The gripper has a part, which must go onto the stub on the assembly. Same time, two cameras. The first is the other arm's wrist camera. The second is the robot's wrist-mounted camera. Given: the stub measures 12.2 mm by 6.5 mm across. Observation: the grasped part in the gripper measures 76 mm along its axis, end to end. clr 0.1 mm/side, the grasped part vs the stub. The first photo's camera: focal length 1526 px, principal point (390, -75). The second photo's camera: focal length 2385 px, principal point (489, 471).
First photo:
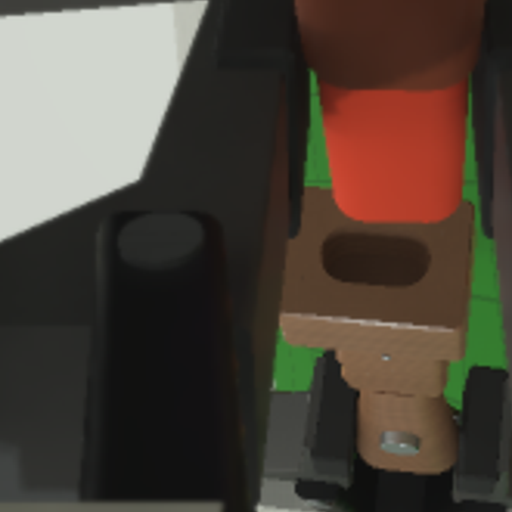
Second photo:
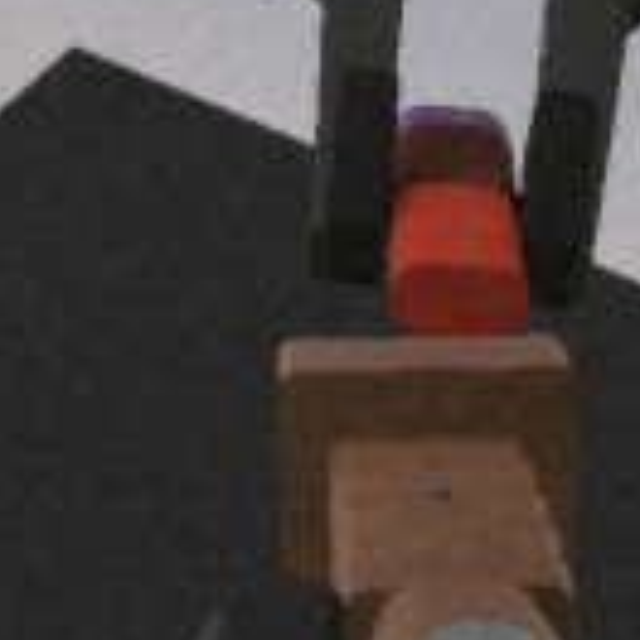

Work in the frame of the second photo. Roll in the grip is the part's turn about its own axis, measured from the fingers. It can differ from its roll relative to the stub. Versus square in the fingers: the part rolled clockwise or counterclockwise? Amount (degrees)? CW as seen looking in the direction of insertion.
0 degrees
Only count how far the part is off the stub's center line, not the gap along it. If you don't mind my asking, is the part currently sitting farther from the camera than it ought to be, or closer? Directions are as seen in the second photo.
farther
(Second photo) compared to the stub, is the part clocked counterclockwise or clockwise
counterclockwise
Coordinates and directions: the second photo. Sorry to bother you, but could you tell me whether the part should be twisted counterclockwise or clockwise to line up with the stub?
Clockwise
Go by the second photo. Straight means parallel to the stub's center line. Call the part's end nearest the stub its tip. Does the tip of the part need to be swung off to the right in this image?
Yes.
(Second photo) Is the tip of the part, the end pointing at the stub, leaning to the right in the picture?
No
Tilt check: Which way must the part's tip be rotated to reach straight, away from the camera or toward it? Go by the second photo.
The tip must be rotated 4° toward the camera.
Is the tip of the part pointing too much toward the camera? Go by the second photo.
No
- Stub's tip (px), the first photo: (397, 188)
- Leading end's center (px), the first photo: (375, 255)
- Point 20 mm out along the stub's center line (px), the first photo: (400, 253)
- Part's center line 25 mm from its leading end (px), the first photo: (388, 329)
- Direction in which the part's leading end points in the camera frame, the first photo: [-0.06, -0.55, -0.83]
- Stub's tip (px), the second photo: (458, 300)
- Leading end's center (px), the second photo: (422, 436)
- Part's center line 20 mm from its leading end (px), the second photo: (436, 512)
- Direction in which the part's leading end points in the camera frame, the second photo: [-0.08, -0.27, 0.96]
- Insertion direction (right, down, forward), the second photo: [-0.03, -0.33, 0.94]
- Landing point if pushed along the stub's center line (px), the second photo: (421, 327)
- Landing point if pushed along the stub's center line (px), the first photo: (366, 160)
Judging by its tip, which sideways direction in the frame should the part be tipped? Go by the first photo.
Right
